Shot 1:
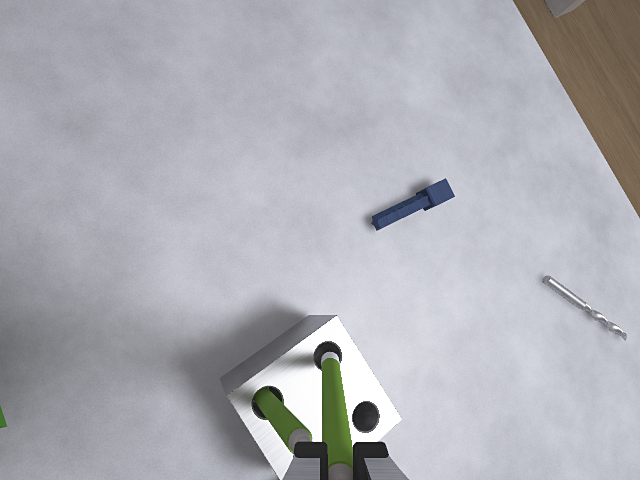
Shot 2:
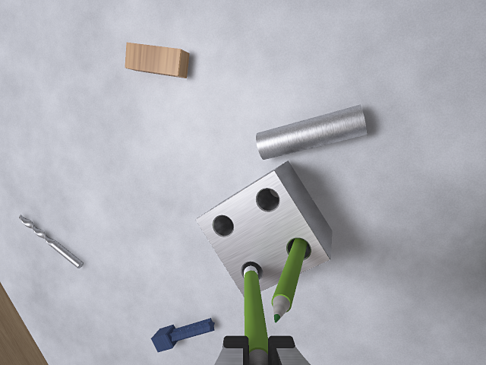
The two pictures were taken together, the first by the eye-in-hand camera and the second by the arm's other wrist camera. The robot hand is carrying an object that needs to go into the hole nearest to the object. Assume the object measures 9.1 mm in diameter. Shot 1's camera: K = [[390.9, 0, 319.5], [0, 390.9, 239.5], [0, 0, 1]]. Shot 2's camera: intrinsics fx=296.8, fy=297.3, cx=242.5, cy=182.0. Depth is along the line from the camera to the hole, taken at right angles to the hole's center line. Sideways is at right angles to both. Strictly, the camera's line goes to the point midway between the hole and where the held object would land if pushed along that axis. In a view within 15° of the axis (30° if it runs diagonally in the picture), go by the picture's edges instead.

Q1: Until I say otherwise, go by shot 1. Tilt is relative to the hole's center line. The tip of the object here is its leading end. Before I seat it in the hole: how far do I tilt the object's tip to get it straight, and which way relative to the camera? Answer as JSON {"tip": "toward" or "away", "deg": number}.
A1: {"tip": "toward", "deg": 13}
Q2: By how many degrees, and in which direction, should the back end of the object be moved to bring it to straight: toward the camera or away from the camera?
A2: 13°, away from the camera
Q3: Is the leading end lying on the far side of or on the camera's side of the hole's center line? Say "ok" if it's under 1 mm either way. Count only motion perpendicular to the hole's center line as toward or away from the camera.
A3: ok
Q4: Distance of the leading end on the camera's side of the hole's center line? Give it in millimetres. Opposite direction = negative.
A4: -0.6
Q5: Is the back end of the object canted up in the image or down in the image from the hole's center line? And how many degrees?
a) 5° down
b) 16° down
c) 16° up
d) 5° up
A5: b
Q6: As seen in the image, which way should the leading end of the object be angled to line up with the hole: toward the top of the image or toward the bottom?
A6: bottom
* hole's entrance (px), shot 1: [328, 356]
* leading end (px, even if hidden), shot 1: [330, 360]
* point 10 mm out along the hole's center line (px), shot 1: [334, 358]
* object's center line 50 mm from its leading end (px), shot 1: [333, 400]
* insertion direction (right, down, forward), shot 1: [-0.30, 0.18, 0.94]
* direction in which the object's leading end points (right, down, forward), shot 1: [0.00, 0.00, 1.00]
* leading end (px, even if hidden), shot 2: [250, 272]
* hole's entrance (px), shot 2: [251, 272]
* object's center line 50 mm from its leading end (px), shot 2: [253, 302]
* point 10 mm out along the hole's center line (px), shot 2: [247, 279]
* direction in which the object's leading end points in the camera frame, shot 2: [0.00, 0.00, 1.00]
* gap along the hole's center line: 2.9 mm
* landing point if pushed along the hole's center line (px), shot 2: [251, 270]
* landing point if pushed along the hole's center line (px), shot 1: [328, 359]
